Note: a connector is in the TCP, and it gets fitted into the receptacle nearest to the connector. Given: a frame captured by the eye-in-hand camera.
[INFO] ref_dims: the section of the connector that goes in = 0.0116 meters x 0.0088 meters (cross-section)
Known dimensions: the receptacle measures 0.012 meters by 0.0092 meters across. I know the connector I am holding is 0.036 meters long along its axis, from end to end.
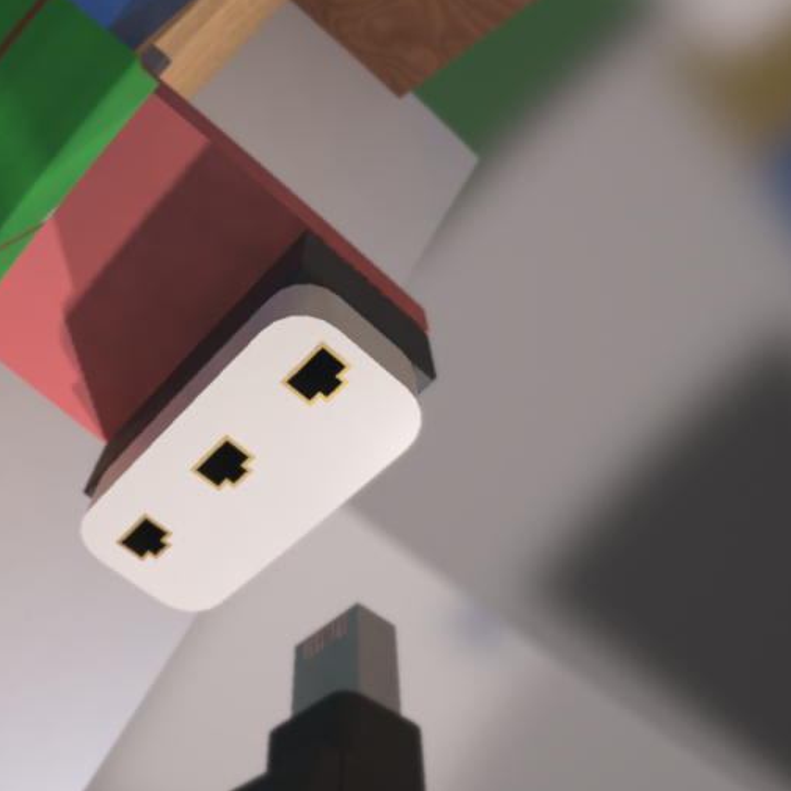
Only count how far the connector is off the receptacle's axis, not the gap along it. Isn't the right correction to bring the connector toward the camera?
No

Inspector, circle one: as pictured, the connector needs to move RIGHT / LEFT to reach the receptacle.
Left

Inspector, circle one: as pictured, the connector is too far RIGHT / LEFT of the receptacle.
Right

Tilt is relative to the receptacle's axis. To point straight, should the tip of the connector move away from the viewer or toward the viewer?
away
